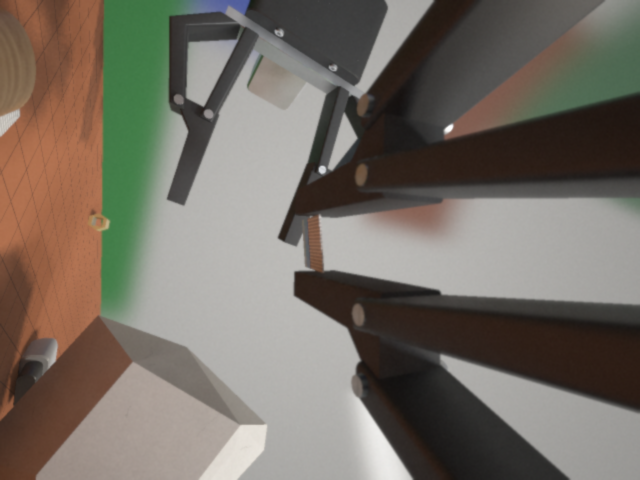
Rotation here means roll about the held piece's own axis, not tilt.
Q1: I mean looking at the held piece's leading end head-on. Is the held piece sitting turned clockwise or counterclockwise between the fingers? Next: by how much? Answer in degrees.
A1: clockwise, 5 degrees
